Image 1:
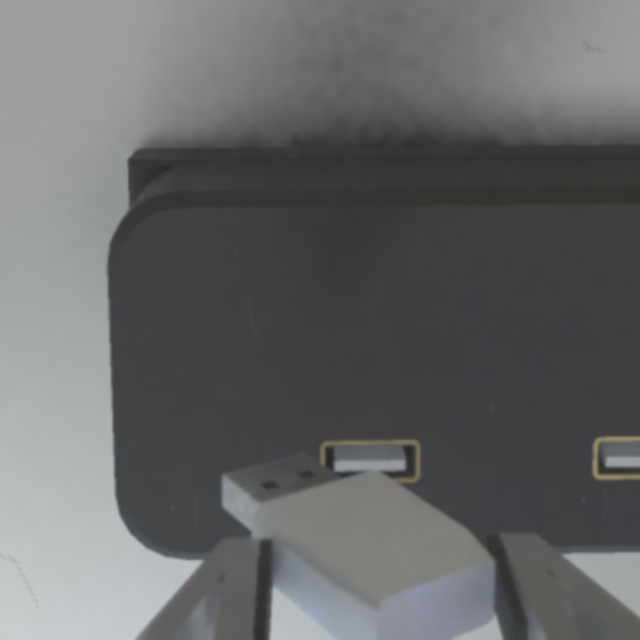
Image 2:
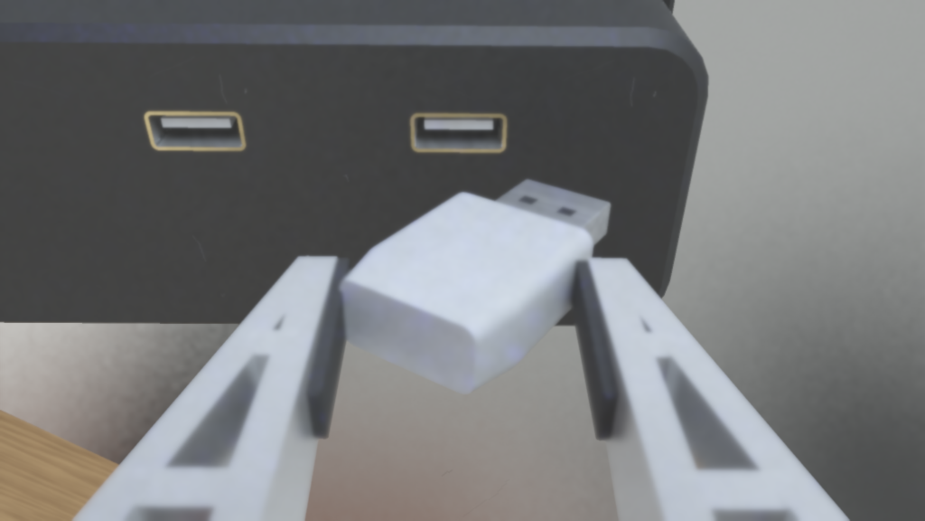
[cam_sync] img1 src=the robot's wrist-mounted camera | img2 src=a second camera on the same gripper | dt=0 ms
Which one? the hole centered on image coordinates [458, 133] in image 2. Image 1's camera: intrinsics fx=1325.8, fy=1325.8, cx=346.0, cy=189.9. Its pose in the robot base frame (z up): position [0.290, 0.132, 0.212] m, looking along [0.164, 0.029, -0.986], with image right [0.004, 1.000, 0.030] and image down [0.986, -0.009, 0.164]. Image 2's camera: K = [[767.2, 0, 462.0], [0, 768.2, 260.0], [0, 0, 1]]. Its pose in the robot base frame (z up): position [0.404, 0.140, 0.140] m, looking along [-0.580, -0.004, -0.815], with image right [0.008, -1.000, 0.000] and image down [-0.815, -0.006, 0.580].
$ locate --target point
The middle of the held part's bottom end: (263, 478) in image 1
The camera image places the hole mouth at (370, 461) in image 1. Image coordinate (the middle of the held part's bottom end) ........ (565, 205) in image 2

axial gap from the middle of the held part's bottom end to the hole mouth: 14 mm
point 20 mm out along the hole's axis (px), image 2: (457, 207)
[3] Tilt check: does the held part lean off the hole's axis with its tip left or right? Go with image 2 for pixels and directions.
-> right
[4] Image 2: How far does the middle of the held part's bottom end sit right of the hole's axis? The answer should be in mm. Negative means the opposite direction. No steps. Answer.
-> +13
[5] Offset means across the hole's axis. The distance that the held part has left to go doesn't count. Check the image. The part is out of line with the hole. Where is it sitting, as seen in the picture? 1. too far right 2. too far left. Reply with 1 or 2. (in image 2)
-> 1
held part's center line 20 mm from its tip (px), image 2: (485, 270)
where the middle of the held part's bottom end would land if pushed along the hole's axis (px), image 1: (266, 439)
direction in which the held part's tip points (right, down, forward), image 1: [-0.57, -0.22, 0.79]
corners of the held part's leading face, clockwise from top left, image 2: (526, 178), (611, 202), (606, 234), (523, 208)
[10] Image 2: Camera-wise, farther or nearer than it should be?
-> Farther
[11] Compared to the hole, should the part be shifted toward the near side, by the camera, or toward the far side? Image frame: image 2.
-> Toward the near side, 5 mm.
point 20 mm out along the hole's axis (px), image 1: (378, 522)
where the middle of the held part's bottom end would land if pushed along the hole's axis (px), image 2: (555, 155)
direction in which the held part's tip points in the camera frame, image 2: [0.54, -0.41, 0.74]
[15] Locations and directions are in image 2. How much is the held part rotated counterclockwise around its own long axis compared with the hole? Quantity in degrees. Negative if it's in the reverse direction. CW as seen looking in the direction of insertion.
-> 0
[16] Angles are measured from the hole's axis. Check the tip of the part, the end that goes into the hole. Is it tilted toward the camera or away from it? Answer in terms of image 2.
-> Away from it
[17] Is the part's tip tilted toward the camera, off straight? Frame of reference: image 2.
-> No.
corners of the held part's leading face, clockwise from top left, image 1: (221, 473), (304, 450), (304, 483), (221, 507)
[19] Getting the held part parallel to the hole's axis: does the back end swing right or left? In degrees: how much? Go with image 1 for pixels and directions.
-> 33° left
